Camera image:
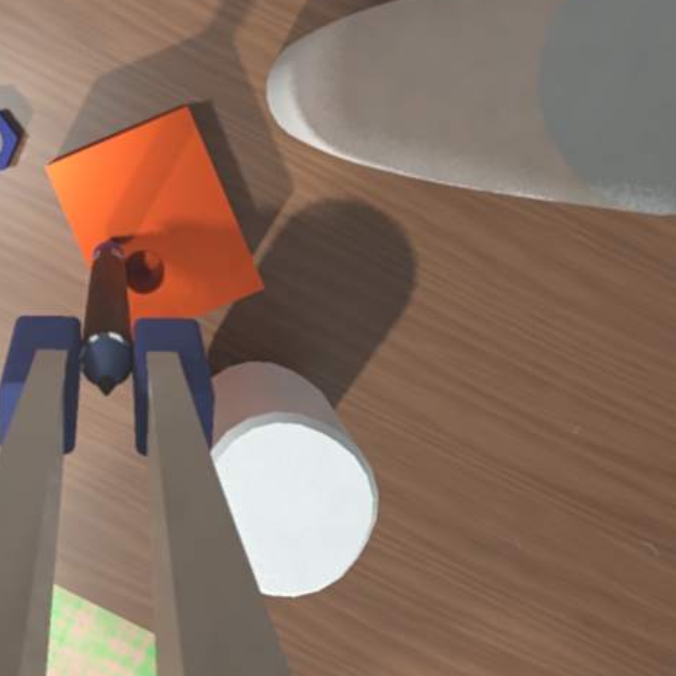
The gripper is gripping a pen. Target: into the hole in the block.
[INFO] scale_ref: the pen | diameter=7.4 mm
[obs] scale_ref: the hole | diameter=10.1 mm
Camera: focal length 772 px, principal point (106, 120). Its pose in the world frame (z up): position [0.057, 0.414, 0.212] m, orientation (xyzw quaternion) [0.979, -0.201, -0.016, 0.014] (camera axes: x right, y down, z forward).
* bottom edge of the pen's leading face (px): (108, 267)

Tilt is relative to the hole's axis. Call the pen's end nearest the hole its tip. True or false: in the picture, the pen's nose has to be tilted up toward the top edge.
True

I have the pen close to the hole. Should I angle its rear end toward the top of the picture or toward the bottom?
Bottom

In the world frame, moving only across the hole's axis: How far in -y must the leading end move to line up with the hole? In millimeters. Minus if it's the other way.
+7.9
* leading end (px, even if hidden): (108, 256)

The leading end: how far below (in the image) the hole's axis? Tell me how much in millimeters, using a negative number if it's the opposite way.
-5.0

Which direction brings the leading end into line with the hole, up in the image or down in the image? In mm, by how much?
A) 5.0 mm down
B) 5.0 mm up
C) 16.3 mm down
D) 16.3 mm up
A
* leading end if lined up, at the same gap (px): (143, 277)
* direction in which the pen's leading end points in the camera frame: [0.01, 0.00, 1.00]
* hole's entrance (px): (143, 272)
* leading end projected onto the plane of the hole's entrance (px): (108, 251)

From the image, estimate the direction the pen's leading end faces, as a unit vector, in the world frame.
[-0.03, -0.02, -1.00]

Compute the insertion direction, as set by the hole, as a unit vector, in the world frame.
[0.00, 0.00, -1.00]
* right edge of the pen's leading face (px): (119, 256)

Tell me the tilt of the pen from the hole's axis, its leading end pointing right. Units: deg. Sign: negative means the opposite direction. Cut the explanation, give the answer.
-1
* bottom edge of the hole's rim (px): (143, 292)

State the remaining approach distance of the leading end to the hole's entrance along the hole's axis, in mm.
Can't tell exactly when looking along the axis: about 0 to 9 mm. A side view would help.
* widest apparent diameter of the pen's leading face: 23 px
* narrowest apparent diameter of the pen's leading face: 23 px
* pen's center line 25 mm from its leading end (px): (108, 278)

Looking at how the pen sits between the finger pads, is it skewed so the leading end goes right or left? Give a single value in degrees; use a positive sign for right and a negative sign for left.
0

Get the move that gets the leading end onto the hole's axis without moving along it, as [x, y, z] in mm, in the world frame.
[5.7, -7.9, 0.0]
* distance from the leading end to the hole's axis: 9.8 mm
